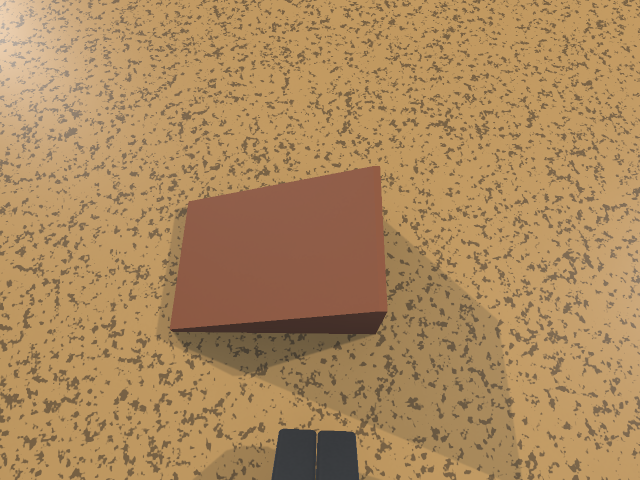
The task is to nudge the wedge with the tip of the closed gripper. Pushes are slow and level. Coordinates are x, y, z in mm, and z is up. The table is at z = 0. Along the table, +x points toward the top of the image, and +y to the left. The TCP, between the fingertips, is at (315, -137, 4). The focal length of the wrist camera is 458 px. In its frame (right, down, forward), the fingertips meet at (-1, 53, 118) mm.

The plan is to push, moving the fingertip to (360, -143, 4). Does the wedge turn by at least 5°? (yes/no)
yes
